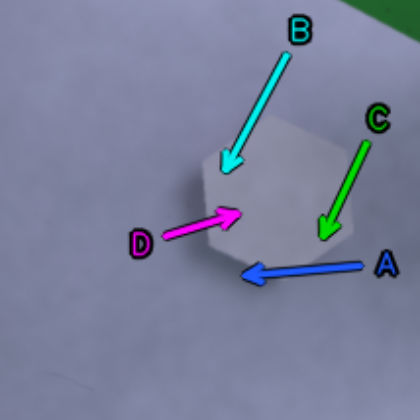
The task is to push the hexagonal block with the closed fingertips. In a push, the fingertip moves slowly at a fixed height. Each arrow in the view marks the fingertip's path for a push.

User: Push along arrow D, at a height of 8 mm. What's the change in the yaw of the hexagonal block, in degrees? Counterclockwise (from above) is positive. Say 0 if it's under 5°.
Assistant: 0
